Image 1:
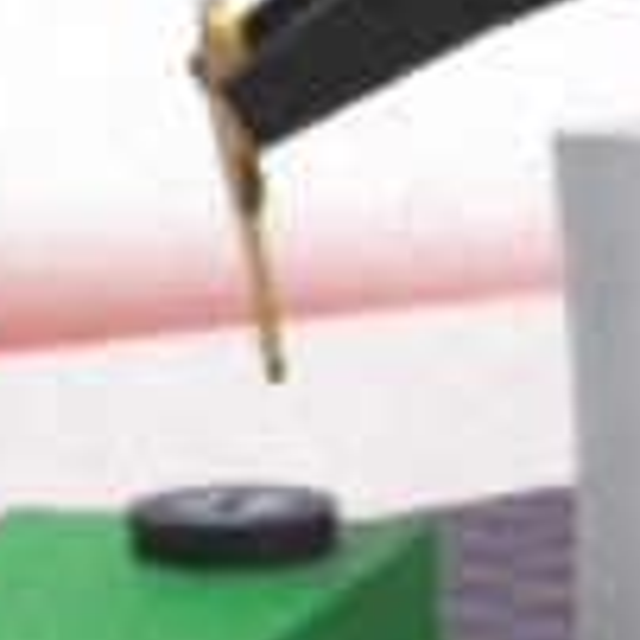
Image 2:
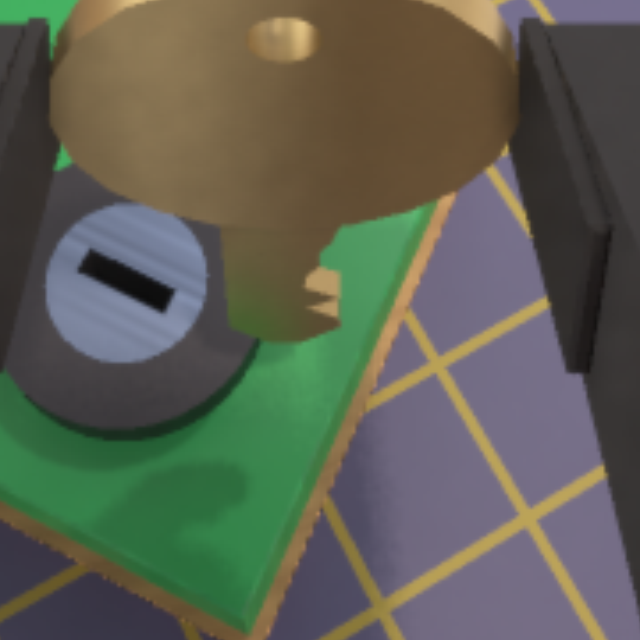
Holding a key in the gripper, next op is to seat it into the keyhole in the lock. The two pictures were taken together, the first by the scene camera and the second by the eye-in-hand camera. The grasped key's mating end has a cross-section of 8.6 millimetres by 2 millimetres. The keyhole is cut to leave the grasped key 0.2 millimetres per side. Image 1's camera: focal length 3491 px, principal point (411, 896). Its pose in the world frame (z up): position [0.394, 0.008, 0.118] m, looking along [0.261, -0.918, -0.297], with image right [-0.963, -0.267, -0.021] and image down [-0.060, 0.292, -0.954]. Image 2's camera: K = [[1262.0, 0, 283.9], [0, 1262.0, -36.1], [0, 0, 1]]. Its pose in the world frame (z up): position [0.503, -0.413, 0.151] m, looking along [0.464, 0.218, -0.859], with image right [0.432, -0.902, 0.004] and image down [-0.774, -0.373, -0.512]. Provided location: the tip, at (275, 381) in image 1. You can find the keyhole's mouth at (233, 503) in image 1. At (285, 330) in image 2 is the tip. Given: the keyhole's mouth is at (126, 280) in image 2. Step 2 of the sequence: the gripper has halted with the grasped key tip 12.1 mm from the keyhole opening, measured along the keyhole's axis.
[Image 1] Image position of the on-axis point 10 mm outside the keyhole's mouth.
(230, 420)

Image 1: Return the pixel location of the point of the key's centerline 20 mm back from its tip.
(248, 218)

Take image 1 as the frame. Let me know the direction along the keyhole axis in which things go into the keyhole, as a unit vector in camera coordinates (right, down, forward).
[0.02, 0.95, 0.30]

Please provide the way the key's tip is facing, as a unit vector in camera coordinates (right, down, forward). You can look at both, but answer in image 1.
[0.15, 0.93, 0.32]

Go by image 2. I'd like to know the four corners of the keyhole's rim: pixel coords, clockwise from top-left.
(89, 247), (177, 290), (164, 314), (76, 271)

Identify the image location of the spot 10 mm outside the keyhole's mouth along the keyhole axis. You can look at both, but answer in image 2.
(114, 245)

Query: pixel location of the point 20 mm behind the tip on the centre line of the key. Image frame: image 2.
(284, 211)

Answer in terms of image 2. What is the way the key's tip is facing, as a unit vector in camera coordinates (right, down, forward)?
[0.00, 0.62, 0.78]

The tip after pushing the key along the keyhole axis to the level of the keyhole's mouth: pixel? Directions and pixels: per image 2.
(284, 366)

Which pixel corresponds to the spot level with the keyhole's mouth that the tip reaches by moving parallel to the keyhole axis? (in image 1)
(279, 478)

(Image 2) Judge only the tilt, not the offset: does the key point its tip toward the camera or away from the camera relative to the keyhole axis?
Toward

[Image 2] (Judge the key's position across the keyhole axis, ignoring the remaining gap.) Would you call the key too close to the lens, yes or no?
Yes

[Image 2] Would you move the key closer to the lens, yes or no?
No

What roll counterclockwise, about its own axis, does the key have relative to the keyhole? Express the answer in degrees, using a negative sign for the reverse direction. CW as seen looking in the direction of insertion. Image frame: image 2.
25.6

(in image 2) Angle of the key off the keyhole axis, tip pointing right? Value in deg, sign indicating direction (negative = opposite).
-1.3

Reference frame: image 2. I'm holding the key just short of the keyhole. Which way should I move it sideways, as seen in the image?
Left.

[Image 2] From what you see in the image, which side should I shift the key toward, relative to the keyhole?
The left

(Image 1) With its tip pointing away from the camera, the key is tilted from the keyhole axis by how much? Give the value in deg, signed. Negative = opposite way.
1.4
